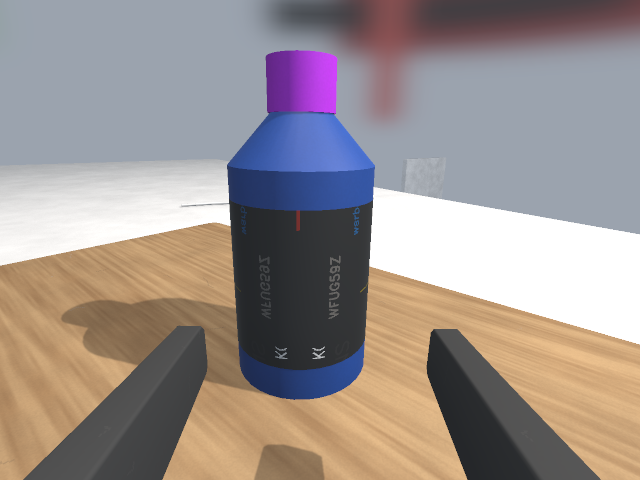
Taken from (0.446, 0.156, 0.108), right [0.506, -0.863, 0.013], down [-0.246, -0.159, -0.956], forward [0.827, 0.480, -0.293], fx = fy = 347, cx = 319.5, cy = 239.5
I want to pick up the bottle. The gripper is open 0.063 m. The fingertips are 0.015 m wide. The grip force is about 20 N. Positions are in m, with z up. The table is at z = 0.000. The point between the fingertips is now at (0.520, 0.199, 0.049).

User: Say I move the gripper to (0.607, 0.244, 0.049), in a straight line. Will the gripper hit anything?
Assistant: Yes.
